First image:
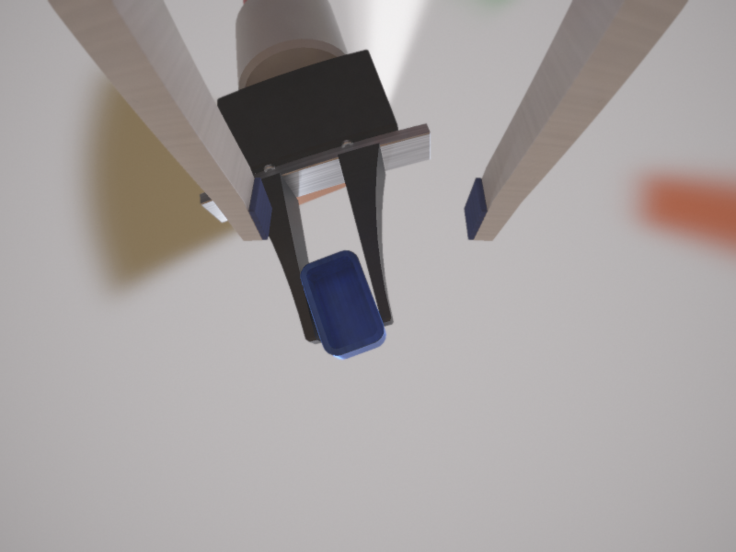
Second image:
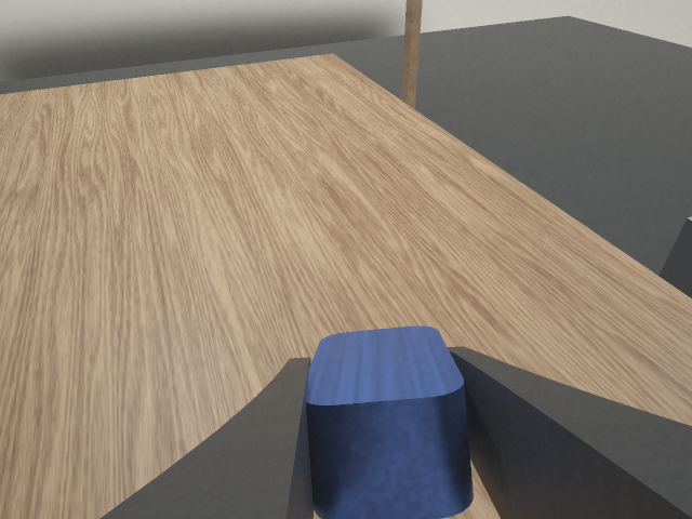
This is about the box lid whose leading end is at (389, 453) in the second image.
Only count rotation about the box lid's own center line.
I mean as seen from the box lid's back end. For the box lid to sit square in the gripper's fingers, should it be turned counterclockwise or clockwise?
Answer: Counterclockwise

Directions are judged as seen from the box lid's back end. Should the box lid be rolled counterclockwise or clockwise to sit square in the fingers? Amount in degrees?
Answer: 6° counterclockwise

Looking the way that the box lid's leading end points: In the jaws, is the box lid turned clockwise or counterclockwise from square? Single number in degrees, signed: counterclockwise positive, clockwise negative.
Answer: -6

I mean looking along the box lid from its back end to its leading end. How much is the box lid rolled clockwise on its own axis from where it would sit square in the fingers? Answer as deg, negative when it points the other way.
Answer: 6
